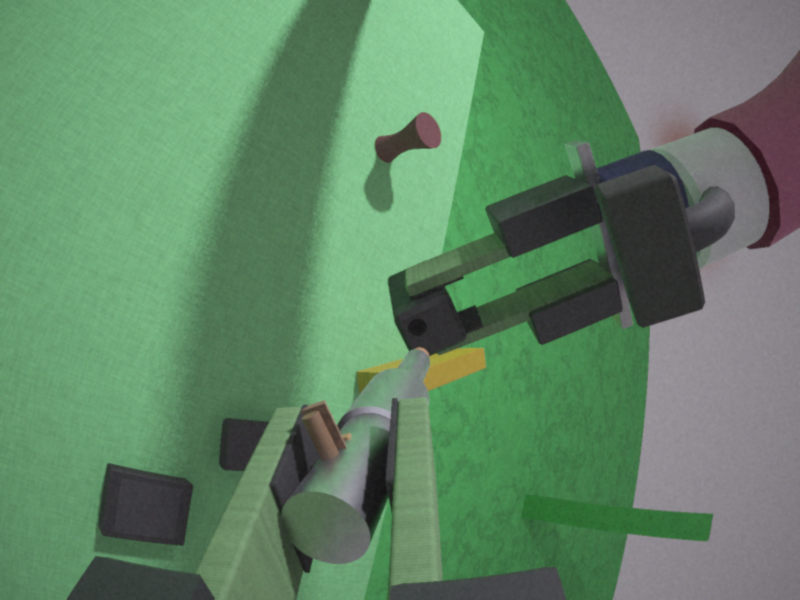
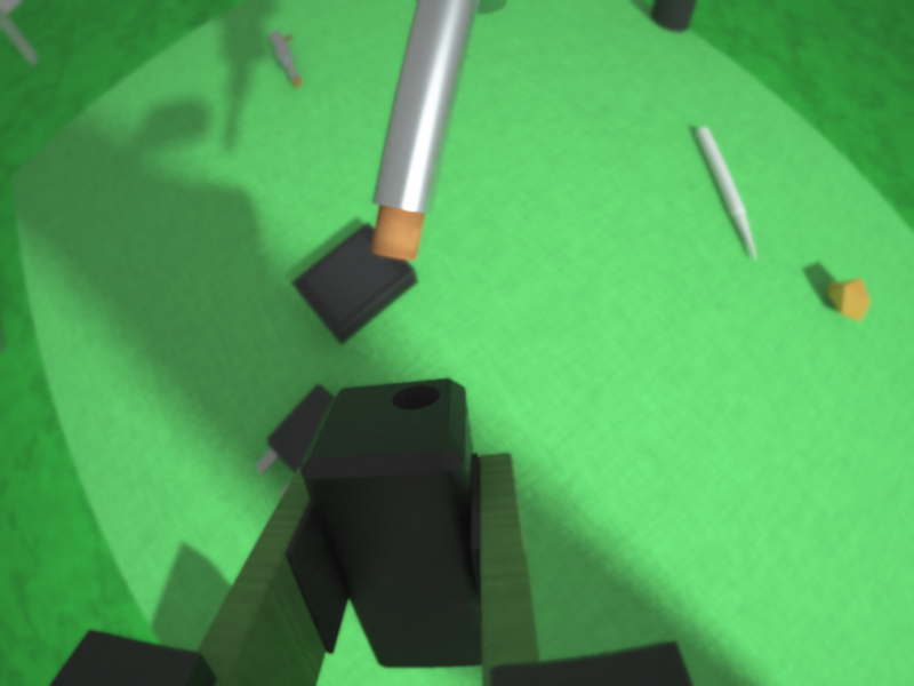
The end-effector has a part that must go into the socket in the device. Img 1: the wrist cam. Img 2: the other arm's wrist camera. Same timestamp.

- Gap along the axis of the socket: 21.1 mm

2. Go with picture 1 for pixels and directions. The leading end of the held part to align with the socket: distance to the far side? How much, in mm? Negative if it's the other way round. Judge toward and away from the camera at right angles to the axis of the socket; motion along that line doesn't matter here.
-0.4
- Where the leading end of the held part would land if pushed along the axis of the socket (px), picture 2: (416, 391)

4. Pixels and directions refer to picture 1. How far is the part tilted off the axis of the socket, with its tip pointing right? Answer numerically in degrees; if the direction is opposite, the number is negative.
11.7

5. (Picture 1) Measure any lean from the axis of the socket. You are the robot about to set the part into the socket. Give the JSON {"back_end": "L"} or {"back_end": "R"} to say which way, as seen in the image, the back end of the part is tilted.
{"back_end": "L"}
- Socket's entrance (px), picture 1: (417, 327)
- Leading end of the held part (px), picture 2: (393, 255)
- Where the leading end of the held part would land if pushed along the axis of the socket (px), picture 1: (413, 329)
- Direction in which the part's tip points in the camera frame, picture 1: [0.19, -0.15, 0.97]

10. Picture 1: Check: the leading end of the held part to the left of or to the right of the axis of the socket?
Left

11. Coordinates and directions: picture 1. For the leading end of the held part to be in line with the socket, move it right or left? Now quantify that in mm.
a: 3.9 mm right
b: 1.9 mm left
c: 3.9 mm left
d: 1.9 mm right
d
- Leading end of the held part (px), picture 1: (419, 356)
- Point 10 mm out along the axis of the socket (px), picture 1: (420, 339)
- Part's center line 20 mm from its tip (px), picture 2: (421, 114)

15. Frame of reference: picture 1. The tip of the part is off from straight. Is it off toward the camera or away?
away
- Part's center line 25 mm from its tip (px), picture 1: (407, 380)
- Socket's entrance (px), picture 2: (415, 397)
